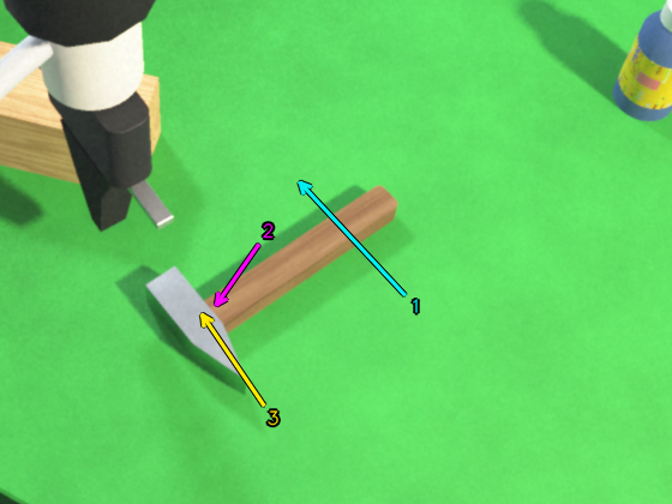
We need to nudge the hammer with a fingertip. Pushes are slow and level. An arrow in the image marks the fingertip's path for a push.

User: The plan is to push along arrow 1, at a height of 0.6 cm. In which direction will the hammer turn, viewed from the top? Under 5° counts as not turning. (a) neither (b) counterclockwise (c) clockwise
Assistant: b
